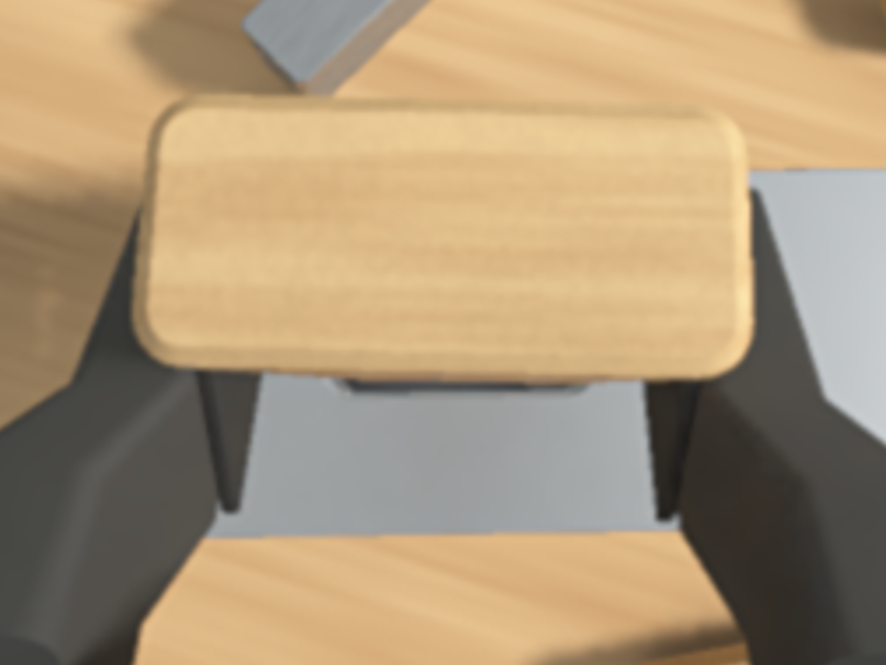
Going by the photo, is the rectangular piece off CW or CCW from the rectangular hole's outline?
It's off 2° CW.
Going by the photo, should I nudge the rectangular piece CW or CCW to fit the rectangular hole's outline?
Nudge it 2° CCW.
